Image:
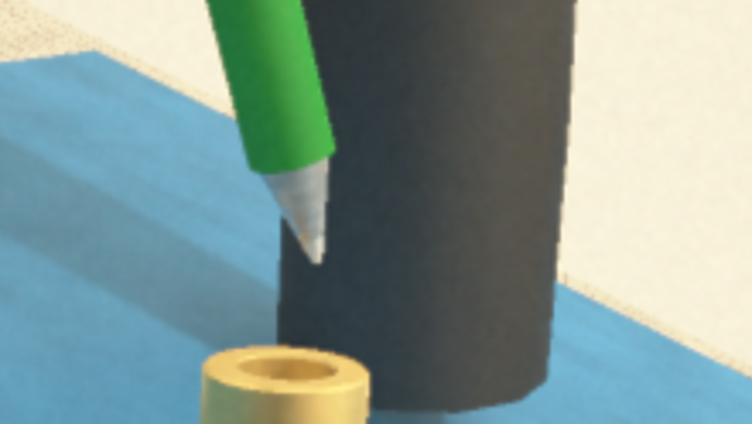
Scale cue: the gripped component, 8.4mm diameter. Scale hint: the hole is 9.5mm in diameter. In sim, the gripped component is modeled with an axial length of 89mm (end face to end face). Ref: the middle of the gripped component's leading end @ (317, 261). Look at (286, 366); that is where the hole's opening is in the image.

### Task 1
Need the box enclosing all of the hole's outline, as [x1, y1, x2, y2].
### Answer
[237, 354, 335, 379]
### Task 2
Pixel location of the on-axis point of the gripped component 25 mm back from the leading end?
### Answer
(256, 13)
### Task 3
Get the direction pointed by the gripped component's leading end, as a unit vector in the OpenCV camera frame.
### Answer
[0.20, 0.90, 0.38]
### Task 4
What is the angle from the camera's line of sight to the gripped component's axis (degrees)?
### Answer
68°
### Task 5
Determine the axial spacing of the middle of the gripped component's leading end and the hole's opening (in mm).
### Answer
10.2 mm
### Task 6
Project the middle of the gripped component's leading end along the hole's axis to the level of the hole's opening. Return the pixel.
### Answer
(310, 362)
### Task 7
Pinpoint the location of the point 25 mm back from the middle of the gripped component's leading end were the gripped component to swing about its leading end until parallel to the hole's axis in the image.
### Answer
(336, 1)
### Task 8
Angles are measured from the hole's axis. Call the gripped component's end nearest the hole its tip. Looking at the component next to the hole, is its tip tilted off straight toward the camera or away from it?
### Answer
Its tip is tilted off away from the camera.
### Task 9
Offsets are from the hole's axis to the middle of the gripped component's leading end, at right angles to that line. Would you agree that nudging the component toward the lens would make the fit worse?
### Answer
No
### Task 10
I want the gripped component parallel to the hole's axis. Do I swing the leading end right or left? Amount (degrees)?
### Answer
Left, 17°
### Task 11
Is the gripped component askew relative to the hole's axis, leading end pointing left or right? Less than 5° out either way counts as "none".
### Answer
Right
